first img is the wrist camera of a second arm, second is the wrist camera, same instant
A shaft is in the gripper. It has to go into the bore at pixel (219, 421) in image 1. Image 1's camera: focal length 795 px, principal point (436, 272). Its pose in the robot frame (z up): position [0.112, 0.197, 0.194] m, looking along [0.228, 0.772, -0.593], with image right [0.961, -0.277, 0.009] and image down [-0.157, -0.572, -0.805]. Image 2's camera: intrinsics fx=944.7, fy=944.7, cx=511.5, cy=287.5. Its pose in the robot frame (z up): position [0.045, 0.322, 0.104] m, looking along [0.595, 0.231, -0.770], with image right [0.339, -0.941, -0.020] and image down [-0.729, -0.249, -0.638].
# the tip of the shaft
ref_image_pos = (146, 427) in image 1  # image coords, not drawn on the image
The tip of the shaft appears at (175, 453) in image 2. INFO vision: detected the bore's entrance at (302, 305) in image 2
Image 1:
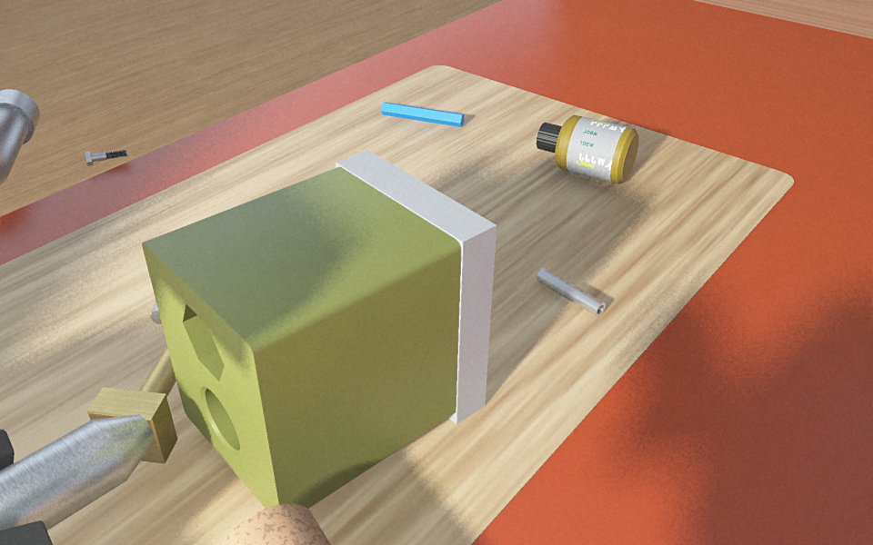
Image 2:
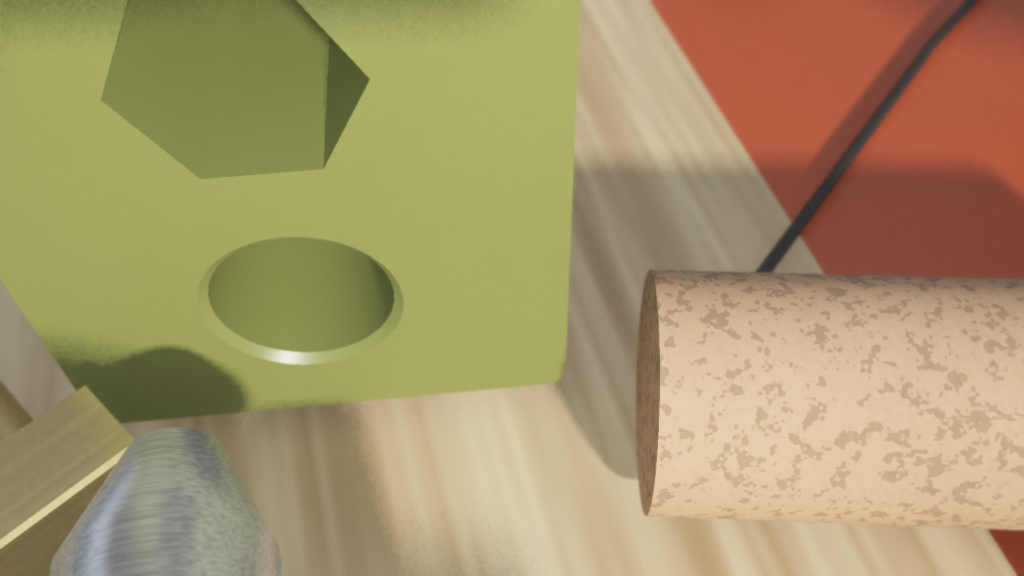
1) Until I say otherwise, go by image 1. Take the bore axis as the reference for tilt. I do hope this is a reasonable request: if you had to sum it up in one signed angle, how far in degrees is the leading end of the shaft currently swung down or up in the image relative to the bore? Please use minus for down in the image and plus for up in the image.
+4°
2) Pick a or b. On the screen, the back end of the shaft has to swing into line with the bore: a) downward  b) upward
b
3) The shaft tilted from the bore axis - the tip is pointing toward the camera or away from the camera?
away
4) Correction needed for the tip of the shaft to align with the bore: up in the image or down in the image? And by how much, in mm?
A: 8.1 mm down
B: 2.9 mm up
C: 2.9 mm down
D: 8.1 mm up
A
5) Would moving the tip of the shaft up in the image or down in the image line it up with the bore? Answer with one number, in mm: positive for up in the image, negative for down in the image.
-8.1
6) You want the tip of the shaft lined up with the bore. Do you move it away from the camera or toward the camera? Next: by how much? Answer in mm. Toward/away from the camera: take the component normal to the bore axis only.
8.6 mm toward
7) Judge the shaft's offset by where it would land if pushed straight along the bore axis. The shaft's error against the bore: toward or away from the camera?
Away
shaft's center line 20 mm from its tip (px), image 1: (79, 467)
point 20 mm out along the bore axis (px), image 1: (154, 456)
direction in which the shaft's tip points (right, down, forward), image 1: [0.69, -0.42, 0.59]
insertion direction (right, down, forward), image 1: [0.75, -0.39, 0.54]
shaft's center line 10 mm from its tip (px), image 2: (170, 547)
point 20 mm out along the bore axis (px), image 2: (293, 466)
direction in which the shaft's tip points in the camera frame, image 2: [-0.18, -0.75, 0.63]
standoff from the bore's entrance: 17.0 mm
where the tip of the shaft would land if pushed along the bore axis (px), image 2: (195, 318)
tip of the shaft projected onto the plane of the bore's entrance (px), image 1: (200, 399)
